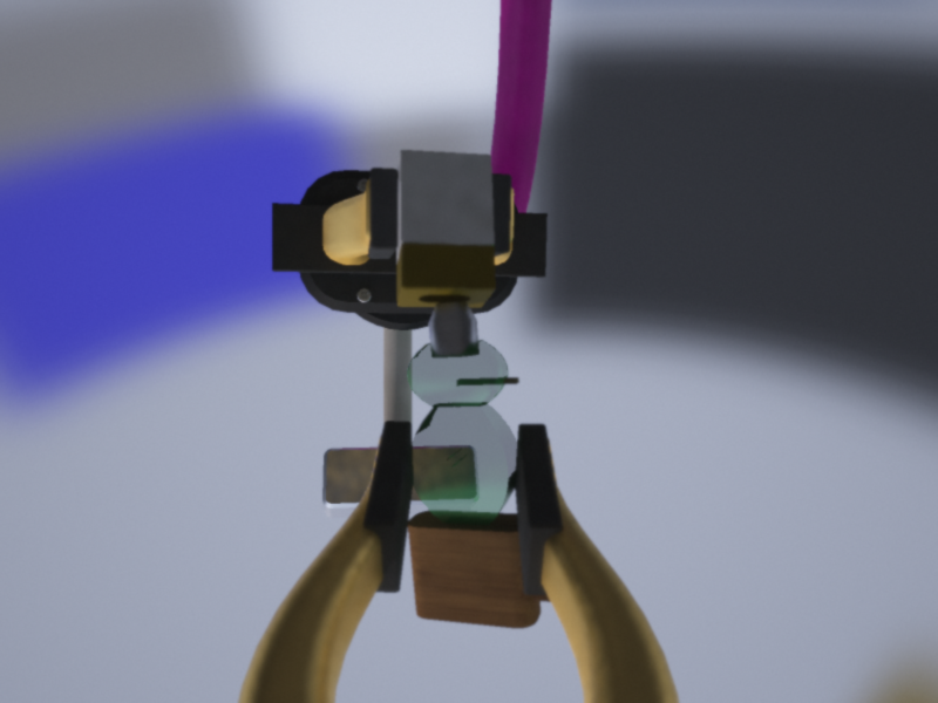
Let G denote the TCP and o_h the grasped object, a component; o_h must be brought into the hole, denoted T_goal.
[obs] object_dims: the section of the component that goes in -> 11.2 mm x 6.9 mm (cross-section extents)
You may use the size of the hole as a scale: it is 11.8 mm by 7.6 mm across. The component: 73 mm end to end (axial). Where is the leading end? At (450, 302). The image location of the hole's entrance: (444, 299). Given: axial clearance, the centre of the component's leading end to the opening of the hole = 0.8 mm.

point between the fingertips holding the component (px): (464, 453)
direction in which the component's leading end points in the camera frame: [-0.08, -0.99, -0.11]
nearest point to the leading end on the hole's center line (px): (444, 302)
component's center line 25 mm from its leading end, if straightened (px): (453, 413)
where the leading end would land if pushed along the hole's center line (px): (450, 299)
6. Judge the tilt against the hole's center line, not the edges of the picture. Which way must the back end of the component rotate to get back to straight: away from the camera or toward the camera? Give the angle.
Toward the camera, 16°
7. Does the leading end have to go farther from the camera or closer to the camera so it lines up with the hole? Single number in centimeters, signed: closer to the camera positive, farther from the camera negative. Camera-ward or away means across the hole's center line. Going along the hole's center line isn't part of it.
0.03
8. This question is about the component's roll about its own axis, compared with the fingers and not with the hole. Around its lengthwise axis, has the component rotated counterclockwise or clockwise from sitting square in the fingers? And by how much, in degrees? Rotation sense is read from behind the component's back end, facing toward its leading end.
19 degrees counterclockwise
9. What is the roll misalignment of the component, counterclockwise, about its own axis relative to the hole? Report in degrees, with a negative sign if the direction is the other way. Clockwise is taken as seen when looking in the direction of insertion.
30
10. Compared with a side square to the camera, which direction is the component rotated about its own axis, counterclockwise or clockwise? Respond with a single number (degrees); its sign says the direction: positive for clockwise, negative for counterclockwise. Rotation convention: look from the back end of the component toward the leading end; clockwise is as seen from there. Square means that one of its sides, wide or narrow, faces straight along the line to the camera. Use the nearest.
-21
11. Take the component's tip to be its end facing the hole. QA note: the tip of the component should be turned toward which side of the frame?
Right
